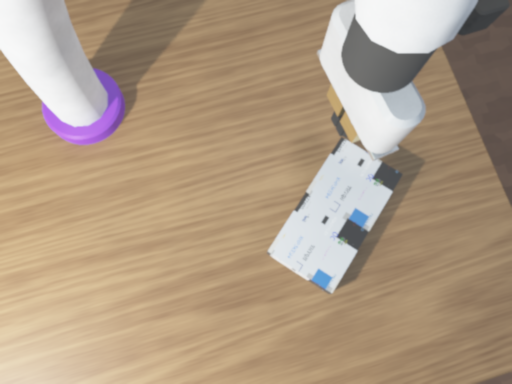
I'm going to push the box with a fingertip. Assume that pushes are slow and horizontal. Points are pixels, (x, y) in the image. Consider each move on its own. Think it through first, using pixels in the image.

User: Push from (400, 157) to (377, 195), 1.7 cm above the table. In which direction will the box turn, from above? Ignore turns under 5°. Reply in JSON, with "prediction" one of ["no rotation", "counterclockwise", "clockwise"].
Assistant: Center of mass: (334, 213)
Looking along the push, its line passes 2.8 cm left of the center of mass.
Pushing on the left turns it clockwise.
Answer: {"prediction": "clockwise"}

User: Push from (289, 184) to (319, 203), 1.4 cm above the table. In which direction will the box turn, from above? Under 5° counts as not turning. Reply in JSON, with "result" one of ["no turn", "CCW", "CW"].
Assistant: Center of mass: (334, 213)
The line of the push goes through the center of mass.
That leaves almost no lever to turn it.
Answer: {"result": "no turn"}
